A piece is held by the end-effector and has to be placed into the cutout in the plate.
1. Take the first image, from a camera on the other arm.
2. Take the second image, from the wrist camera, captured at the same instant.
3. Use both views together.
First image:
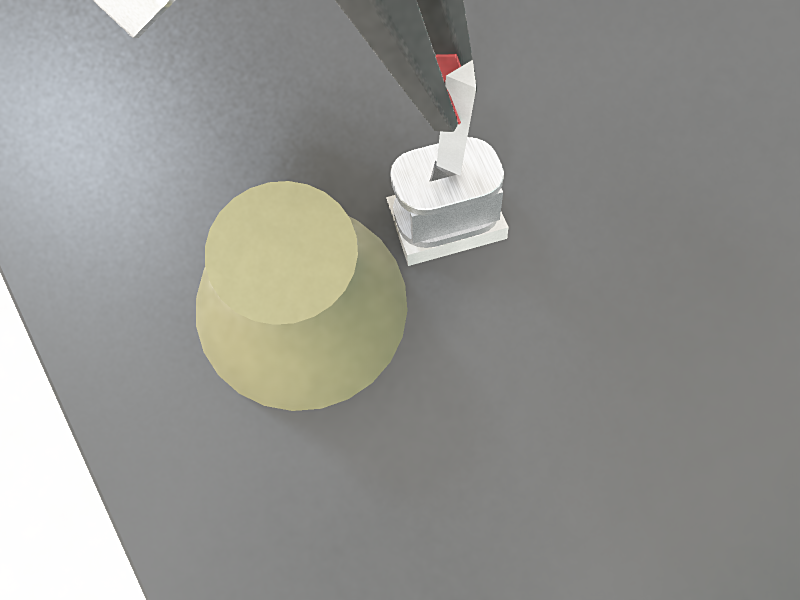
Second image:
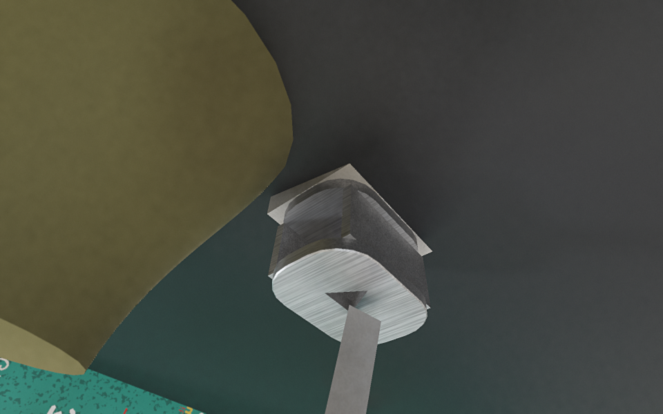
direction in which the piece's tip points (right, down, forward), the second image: [0.23, -0.75, 0.62]
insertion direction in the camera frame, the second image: [0.05, -0.68, 0.73]
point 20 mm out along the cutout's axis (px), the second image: [346, 364]
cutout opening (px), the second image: [347, 299]

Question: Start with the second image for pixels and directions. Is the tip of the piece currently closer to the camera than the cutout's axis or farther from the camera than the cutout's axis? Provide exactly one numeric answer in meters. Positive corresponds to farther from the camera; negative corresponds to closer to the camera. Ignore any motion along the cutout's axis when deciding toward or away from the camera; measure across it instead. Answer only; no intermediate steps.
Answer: +0.0040

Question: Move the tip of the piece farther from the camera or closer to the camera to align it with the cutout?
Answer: closer

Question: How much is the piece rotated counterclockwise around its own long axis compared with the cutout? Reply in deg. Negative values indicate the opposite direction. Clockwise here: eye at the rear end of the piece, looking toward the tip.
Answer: -42

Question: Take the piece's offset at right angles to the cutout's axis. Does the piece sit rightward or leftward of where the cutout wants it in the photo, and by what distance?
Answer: Rightward, 3.3 mm

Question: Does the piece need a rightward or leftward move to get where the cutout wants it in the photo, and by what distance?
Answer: Leftward, 3.3 mm

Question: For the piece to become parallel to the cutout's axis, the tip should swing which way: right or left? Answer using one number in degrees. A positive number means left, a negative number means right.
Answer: +11

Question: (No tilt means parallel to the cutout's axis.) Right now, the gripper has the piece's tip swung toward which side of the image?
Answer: Right
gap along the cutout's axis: 0.0030 m
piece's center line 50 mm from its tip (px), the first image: [461, 100]
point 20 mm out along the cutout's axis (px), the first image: [440, 141]

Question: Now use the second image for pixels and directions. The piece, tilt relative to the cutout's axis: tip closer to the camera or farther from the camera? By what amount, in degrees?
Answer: closer, 7°

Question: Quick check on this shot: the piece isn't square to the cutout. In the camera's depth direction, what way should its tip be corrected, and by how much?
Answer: Away from the camera, 7°
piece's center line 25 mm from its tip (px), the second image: [340, 404]
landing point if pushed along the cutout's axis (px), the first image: [451, 168]
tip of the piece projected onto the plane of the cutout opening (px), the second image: [358, 307]
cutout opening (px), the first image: [440, 172]
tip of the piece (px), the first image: [451, 164]
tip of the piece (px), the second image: [358, 316]

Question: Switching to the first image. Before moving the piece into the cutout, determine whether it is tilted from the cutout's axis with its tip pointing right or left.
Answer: left

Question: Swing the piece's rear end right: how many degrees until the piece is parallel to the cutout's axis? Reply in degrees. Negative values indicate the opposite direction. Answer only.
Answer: -3
